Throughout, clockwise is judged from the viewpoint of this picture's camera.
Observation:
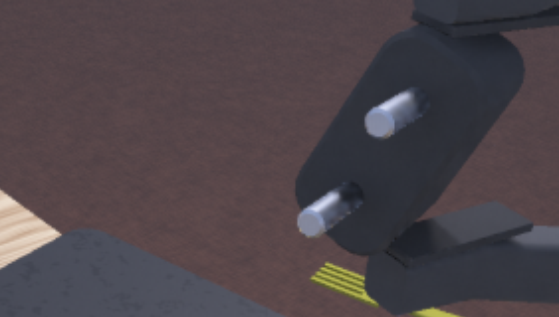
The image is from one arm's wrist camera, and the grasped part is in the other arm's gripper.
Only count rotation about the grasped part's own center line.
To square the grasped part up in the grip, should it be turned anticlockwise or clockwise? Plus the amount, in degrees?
23° anticlockwise
